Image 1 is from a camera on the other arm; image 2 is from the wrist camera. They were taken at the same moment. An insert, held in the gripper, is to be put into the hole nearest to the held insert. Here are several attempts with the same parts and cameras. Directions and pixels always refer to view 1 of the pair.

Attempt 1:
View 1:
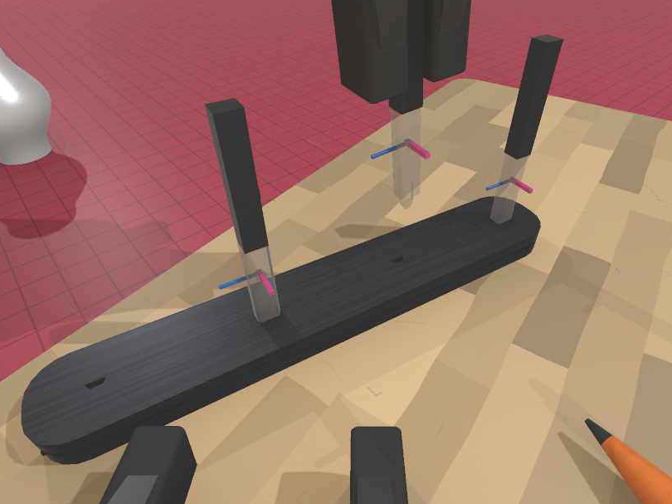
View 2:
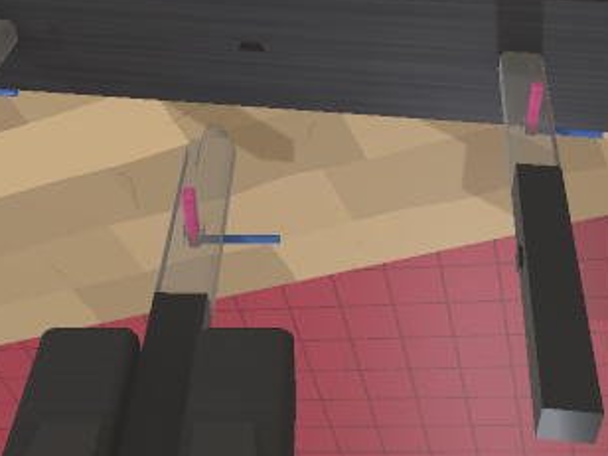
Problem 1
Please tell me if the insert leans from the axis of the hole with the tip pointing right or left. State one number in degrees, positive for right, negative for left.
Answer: 5

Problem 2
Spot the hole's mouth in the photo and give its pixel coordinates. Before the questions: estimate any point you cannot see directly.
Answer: [398, 259]

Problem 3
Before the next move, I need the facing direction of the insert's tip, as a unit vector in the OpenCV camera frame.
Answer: [0.09, 0.72, 0.69]

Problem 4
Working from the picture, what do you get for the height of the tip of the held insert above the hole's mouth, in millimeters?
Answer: 20.5 mm

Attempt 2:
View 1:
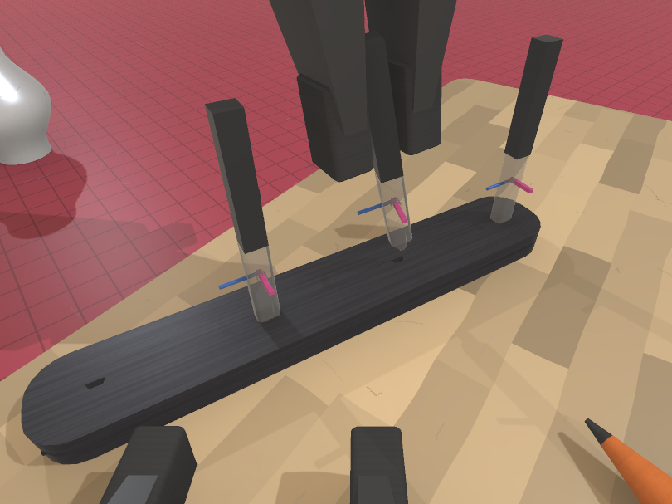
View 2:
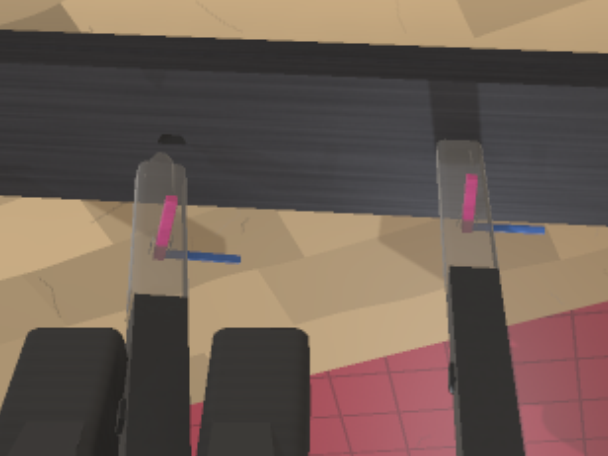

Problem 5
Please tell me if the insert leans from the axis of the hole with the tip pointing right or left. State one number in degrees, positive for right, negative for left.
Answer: 9

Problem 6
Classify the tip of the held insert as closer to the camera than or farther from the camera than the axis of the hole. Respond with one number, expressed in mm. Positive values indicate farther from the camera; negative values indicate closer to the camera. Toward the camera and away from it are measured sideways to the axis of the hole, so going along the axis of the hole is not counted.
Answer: -1.2

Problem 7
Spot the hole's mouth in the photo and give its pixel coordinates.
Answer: [398, 259]

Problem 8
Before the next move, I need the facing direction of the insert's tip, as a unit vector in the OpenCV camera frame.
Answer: [0.19, 0.63, 0.75]

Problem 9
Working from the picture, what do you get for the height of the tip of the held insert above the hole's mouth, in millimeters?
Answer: 5.6 mm

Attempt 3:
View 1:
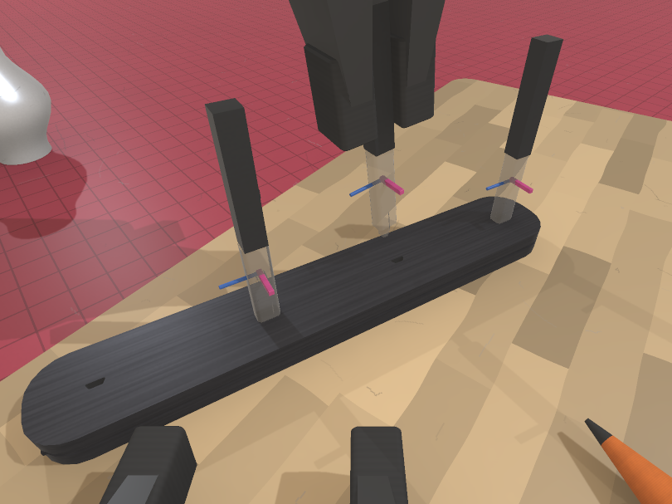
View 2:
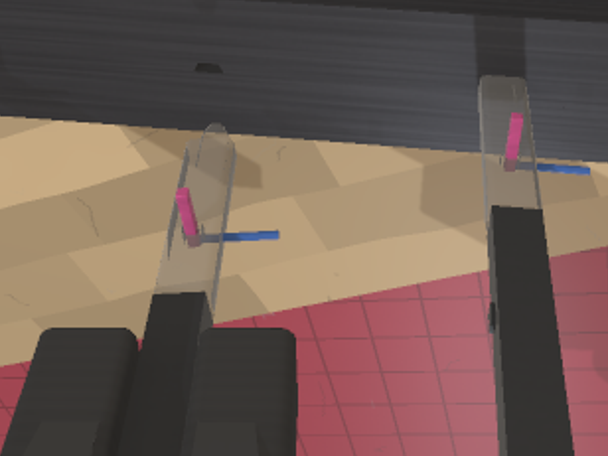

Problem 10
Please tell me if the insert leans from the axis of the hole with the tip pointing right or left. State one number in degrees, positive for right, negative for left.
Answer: 5

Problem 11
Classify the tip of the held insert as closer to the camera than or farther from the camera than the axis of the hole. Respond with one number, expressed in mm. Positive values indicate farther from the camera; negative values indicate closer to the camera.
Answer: 1.0

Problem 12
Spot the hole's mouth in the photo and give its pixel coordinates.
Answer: [398, 259]

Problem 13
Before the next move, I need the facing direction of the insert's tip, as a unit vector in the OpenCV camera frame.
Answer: [0.10, 0.72, 0.69]

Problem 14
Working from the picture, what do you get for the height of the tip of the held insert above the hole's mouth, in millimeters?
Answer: 8.8 mm

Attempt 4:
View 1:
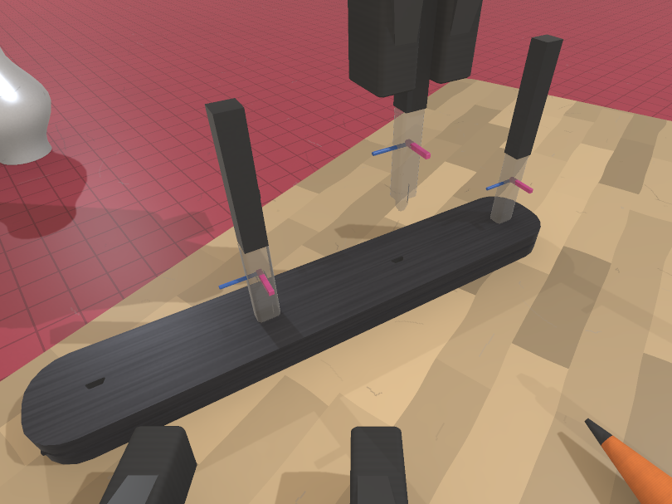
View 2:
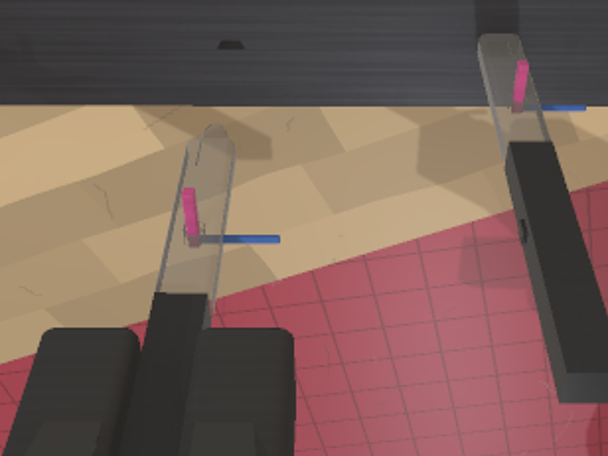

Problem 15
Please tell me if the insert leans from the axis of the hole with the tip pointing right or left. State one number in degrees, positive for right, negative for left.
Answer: 0

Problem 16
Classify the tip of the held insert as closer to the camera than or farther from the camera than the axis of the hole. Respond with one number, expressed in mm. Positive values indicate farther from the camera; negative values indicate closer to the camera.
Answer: 0.0

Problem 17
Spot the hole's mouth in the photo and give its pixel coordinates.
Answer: [398, 259]

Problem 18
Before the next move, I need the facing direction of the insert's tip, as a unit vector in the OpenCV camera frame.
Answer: [0.01, 0.76, 0.65]

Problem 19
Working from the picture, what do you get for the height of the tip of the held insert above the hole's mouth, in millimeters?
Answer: 19.6 mm

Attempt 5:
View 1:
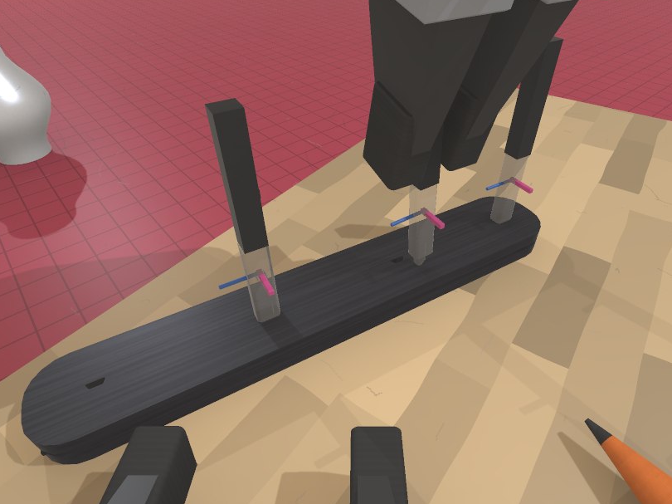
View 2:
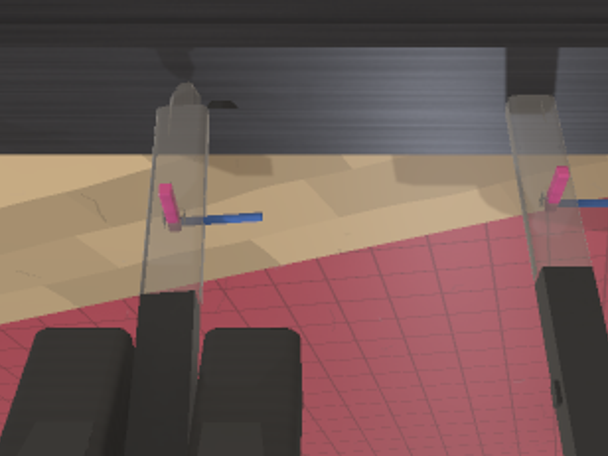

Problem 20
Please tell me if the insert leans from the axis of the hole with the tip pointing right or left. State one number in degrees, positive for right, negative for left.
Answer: 3

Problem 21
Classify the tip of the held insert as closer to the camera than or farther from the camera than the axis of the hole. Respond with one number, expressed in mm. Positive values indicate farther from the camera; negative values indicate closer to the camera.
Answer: -1.5

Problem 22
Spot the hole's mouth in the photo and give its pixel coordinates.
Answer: [398, 259]

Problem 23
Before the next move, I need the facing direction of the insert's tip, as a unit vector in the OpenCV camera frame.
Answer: [0.07, 0.73, 0.68]

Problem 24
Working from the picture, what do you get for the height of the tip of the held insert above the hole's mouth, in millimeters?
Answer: 0.5 mm

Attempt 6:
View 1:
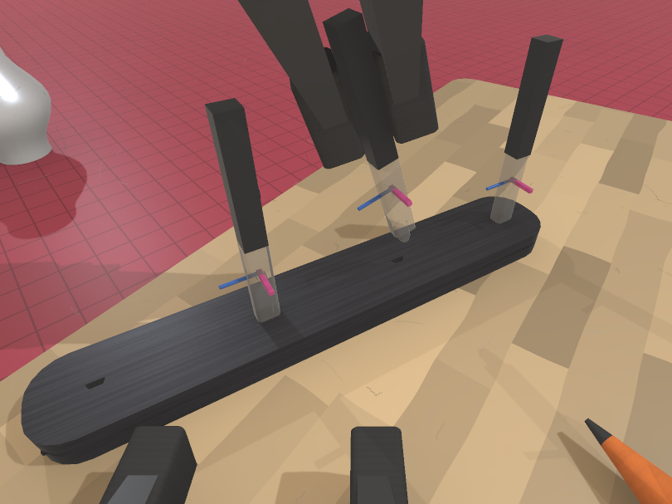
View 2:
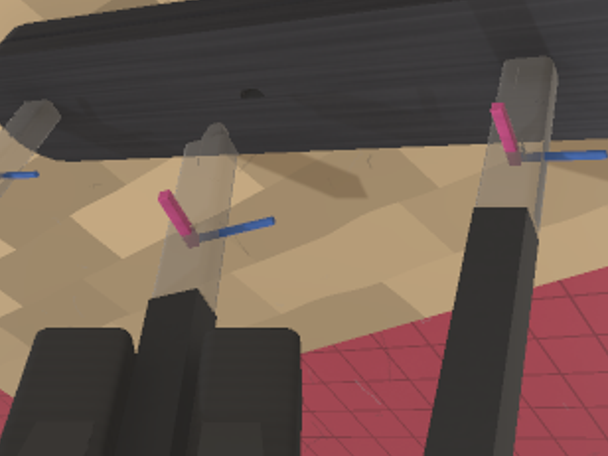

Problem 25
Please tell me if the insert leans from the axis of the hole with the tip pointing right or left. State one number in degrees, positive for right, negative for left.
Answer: 14

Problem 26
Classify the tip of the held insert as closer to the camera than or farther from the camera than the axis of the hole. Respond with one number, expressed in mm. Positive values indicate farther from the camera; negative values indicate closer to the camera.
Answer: -2.8

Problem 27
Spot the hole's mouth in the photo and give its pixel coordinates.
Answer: [398, 259]

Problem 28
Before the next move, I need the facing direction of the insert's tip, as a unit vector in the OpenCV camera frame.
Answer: [0.27, 0.64, 0.72]

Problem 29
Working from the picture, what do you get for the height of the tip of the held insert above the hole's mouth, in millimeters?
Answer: 10.5 mm
